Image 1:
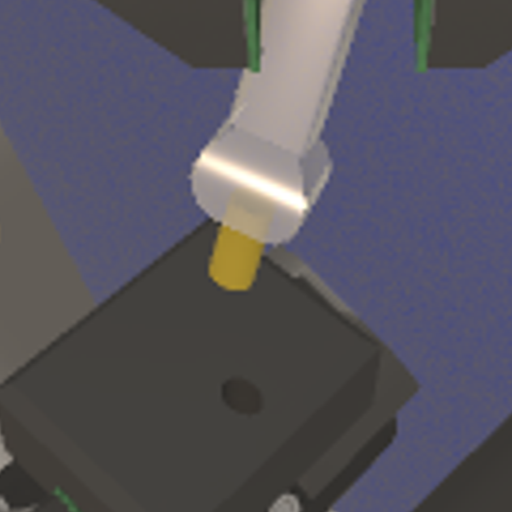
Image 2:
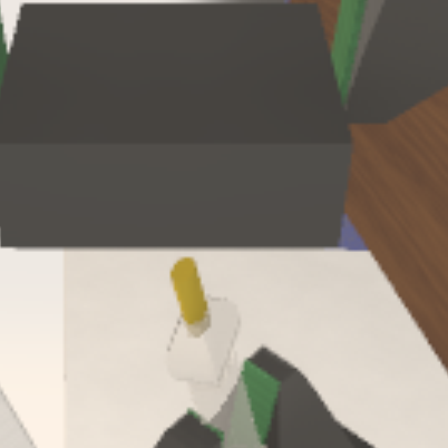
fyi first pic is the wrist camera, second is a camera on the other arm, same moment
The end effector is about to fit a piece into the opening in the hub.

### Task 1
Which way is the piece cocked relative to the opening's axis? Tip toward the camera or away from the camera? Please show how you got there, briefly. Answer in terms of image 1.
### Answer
Tip at x=230, y=277
30 mm back along its center line: x=294, y=66
If it were straight, that would be at x=231, y=84
The difference has a component of 24.0 px away from the camera
At about 7.83 px/mm, that's 24.0 / 7.83 = 3.1 mm
Its rear end leans asin(3.1 / 30) = 6° that way, so its tip points toward the camera
Answer: Toward

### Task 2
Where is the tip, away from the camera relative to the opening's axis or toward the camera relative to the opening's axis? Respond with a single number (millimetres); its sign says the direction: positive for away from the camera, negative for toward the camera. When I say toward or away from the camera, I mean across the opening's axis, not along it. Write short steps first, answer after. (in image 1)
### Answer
Image 1: tip at x=230, y=277, opening at x=242, y=396
Image 2: tip at x=183, y=269, opening at x=175, y=140
Let g be the gap along the axis, d the offset away from image 1's camera, and s the offset to the right in image 1
s ≈ -1.5 mm
In image 1 it looks 12.4 mm out along the axis: 0.5 g + 0.87 d + 0.01 s = 12.4
In image 2 it looks 17.9 mm out along the axis: 0.81 g + 0.4 d - 0.42 s = 17.9
Solving: g = 19.9 mm, d = 2.8 mm
Answer: 2.8

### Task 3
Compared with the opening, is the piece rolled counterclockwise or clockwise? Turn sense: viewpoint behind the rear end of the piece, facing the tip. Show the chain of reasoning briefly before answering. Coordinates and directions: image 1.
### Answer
Across its tip, its midline runs from x=209, y=267 to x=250, y=287
Matched to the opening, that would run from x=214, y=263 to x=246, y=291
So it's rolled about 20° counterclockwise
Answer: Counterclockwise

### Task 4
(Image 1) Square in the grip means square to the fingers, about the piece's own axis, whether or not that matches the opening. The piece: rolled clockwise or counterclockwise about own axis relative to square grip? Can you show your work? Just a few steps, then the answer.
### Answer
Across its tip, its midline runs from x=209, y=267 to x=250, y=287
Square in the fingers, that would run from x=207, y=273 to x=252, y=281
So it's rolled about 20° clockwise
Answer: Clockwise

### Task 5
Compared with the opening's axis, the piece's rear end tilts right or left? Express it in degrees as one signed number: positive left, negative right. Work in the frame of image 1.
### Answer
-11

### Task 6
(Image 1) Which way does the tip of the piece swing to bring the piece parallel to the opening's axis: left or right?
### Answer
Right
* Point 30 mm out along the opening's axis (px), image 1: x=244, y=242
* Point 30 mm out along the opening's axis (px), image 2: x=174, y=305
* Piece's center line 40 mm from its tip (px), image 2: x=231, y=432
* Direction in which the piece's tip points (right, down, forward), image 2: [-0.21, -0.74, -0.64]
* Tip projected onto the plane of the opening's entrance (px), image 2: x=184, y=154
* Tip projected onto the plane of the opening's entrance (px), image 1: x=229, y=374
